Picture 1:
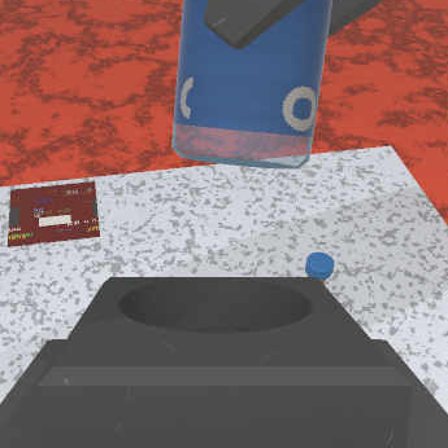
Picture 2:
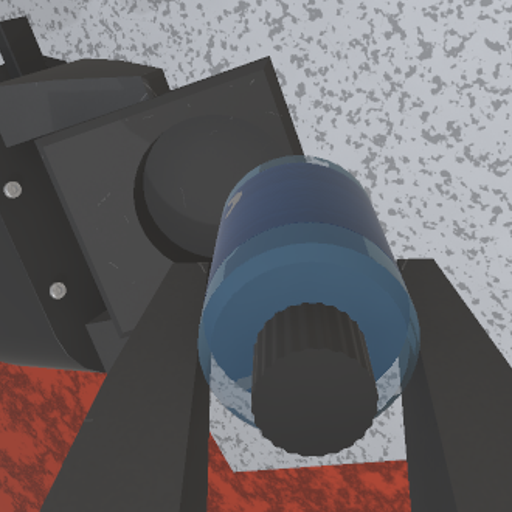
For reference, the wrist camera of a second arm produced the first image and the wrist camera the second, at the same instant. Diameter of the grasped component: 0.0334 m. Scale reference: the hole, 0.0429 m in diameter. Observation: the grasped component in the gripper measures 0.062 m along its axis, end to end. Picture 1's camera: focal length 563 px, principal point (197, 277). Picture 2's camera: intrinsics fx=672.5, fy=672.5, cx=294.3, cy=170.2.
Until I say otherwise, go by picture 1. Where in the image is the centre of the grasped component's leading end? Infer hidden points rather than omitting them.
(239, 161)
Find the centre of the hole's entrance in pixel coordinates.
(214, 301)
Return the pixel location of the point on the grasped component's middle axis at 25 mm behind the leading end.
(251, 52)
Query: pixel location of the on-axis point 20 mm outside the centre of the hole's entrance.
(215, 212)
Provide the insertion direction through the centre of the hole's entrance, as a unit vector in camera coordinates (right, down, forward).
[0.00, 0.97, 0.24]
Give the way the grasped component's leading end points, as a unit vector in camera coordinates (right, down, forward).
[-0.09, 0.96, 0.26]
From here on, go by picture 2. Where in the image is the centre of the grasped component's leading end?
(298, 226)
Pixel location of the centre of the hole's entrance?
(216, 196)
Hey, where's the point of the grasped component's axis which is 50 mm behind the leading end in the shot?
(310, 352)
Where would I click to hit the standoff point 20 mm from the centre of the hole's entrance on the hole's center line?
(208, 216)
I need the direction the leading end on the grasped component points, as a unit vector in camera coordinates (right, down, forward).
[-0.03, -0.29, 0.96]
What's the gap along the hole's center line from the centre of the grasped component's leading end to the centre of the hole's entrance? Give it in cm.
2.98 cm
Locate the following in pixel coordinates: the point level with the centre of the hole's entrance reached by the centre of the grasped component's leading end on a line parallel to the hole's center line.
(294, 194)
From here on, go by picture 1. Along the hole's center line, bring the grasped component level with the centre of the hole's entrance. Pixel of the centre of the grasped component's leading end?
(237, 280)
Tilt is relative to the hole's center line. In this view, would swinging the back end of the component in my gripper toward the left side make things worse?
No
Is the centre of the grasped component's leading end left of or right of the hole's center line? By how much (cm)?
Right, 0.52 cm
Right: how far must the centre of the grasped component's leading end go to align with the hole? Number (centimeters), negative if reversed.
-0.52
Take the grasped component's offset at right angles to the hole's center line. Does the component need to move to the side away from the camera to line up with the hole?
No
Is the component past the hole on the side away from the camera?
Yes
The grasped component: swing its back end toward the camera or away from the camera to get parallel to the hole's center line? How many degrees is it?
Away, 1.3°
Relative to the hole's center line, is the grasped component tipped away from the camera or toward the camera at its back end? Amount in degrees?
Toward, 1.3°
